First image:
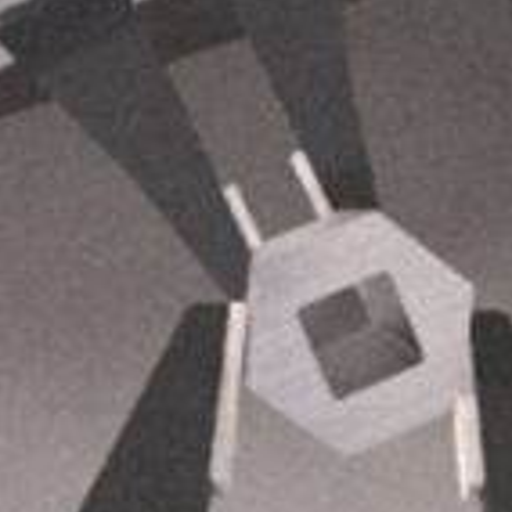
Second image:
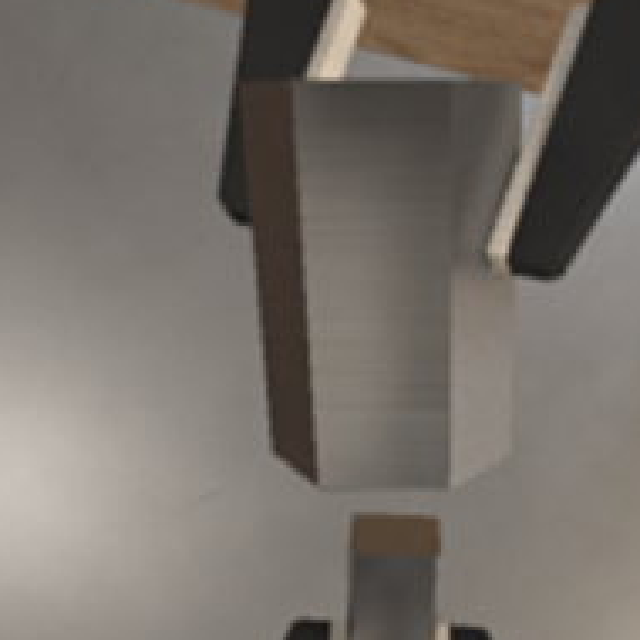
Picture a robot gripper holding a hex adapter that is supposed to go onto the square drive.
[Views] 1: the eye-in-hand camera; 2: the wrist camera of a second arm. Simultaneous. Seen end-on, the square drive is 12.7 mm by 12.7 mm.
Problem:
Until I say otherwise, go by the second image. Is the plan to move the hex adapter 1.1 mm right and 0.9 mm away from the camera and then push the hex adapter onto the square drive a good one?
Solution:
Not yet. Swing the hex adapter's tail end 4° right and 4° toward the camera, pivoting on its leading end. Roll it 3° counterclockwise, as seen from its tail end. Then make that move, and guide it straight on.
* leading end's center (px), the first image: (329, 304)
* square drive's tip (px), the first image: (325, 307)
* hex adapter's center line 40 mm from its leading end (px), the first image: (358, 333)
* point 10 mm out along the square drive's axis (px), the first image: (325, 311)
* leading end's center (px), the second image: (390, 455)
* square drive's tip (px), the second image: (395, 534)
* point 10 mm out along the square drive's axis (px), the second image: (398, 467)
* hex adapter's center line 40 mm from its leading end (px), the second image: (381, 109)
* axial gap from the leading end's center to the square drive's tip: 12.0 mm
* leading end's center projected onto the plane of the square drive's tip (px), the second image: (387, 536)
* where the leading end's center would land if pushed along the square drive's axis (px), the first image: (329, 300)
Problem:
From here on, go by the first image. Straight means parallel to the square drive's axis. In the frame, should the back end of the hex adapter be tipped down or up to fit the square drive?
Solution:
up
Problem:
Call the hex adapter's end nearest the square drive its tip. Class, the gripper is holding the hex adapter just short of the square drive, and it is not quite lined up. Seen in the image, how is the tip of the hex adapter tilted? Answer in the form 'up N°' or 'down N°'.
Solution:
up 2°
